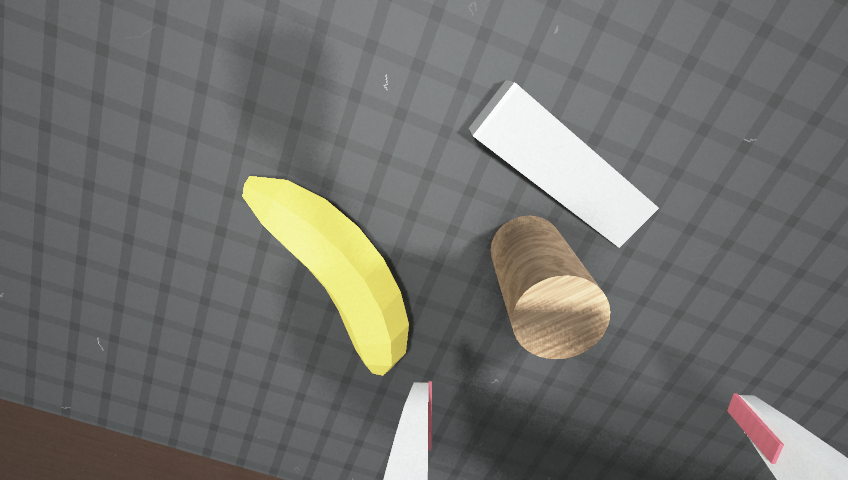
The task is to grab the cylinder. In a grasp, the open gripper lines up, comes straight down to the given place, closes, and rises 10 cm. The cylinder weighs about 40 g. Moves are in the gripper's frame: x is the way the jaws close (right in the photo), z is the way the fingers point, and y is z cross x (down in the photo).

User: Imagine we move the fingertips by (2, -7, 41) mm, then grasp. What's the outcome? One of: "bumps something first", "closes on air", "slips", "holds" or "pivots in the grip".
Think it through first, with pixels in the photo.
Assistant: Open fingertips: (439, 299) and (674, 308)
Their height above the table: 62 mm
Way in: clear.
The fingers overlap it by 4 mm from their tips.
Width at the pads: 35 mm
Once gripped, the pads press on it about 5° from head-on.
Weight: about 40 g
Center of mass: (540, 278), 4 mm horizontally from the middle of where it's gripped
The pads can hold that.
Answer: holds
